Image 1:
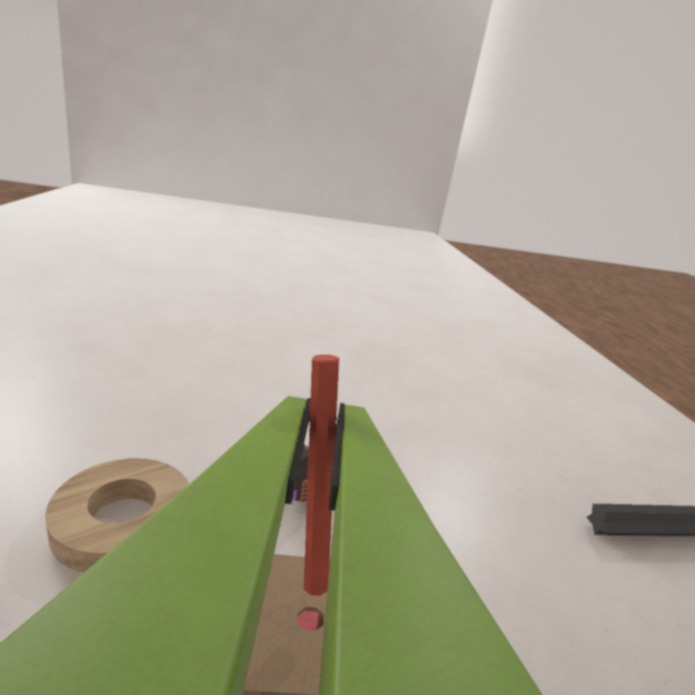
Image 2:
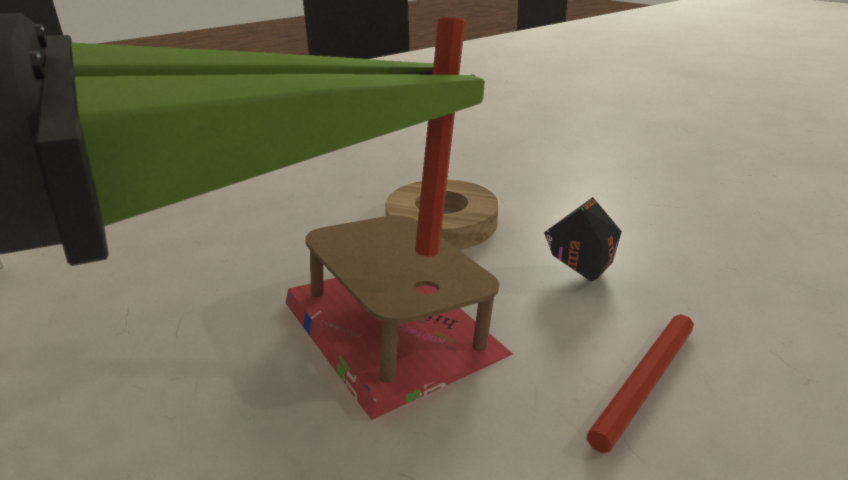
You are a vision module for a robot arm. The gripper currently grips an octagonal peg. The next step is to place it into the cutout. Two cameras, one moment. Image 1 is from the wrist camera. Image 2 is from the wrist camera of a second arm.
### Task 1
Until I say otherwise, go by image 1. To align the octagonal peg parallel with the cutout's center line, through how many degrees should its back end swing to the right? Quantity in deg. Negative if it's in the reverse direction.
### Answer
6
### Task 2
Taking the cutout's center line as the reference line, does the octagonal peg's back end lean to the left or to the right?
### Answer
Left
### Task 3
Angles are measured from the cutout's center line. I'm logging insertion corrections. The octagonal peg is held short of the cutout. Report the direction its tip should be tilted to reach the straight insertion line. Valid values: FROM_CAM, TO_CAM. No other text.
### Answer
FROM_CAM
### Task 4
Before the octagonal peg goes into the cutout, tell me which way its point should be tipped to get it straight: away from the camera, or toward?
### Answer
Away
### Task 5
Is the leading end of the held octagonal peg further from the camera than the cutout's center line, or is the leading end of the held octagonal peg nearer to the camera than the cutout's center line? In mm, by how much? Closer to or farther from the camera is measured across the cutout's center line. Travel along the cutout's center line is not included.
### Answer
1 mm nearer
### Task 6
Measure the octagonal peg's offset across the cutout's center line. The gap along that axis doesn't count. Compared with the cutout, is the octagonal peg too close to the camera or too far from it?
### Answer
Too close
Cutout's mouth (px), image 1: (310, 618)
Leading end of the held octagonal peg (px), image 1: (316, 588)
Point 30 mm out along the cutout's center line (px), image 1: (324, 536)
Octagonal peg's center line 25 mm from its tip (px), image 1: (319, 510)
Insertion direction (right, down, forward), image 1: [-0.15, 0.94, 0.30]
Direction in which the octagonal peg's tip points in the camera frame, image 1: [-0.05, 0.97, 0.22]
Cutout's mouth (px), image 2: (426, 287)
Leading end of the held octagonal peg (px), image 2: (426, 253)
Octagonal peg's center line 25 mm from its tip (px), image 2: (435, 174)
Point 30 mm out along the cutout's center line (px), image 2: (434, 201)
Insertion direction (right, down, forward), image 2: [-0.07, 0.90, 0.44]
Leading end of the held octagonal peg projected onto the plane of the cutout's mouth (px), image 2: (423, 288)
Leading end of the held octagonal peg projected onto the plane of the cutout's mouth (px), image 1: (310, 621)
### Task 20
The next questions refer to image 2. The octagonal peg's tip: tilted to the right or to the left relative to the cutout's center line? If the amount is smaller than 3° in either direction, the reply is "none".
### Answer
none
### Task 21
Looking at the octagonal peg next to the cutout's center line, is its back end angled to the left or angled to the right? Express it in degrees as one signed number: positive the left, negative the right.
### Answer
-1
